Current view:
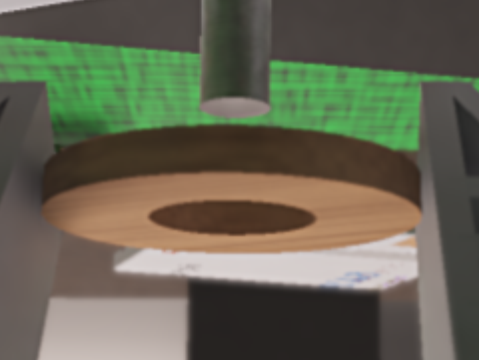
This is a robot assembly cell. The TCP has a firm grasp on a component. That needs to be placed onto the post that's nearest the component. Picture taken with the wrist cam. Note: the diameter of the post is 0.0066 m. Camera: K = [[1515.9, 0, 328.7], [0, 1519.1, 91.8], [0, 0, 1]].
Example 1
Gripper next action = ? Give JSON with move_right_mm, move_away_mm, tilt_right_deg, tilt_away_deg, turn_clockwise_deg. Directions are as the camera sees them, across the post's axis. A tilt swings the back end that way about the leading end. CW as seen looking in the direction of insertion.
{"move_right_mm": 0.0, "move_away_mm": 0.1, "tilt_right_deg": 0, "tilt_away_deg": 0, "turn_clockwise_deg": 0}
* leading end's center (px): (233, 173)
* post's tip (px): (234, 108)
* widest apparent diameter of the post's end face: 71 px
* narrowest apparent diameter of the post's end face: 20 px
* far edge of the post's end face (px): (234, 117)
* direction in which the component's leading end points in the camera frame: [0.00, -0.96, 0.29]
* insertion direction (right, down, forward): [0.00, -0.96, 0.29]
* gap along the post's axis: 6 mm
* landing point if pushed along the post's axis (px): (234, 107)
